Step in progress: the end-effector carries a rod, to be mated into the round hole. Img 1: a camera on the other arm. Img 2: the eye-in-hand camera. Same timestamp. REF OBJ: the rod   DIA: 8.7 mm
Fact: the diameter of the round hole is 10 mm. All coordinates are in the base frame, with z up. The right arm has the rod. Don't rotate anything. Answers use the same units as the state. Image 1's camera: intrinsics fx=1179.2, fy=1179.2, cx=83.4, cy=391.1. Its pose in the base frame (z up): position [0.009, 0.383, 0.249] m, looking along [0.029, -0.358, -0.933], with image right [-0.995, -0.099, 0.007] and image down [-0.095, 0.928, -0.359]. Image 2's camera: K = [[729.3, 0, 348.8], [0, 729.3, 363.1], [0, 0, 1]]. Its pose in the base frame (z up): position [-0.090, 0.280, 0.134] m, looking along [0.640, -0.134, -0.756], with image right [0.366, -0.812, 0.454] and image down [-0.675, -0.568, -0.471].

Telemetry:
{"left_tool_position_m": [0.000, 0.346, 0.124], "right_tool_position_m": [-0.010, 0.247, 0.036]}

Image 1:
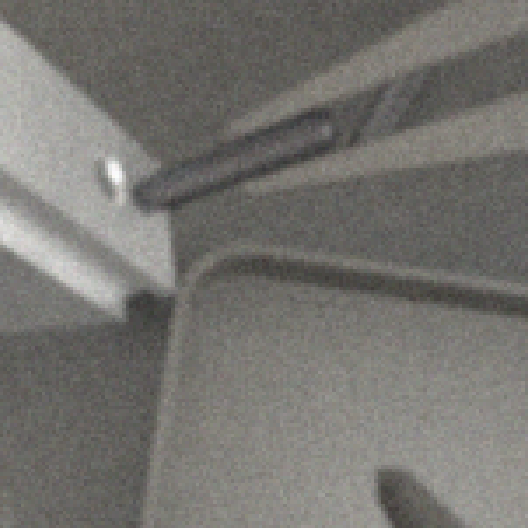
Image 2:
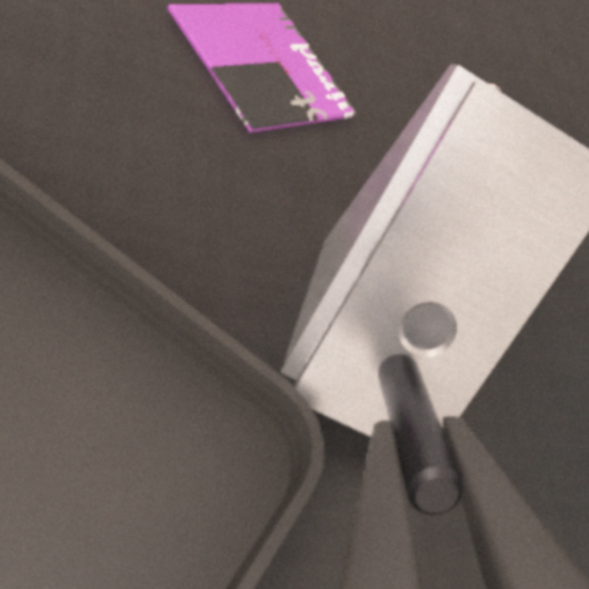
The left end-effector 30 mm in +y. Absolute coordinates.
[0.000, 0.376, 0.124]
